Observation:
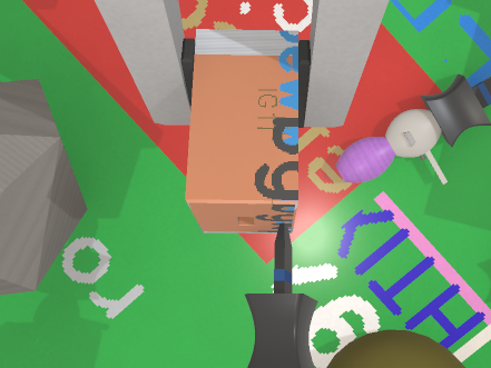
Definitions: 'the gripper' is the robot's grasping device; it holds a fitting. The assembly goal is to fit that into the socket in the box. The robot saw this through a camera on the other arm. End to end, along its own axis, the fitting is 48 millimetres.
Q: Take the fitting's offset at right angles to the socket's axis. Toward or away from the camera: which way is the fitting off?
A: Away from the camera

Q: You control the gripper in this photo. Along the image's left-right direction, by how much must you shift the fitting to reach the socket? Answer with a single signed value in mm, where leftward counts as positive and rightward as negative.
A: +6 mm
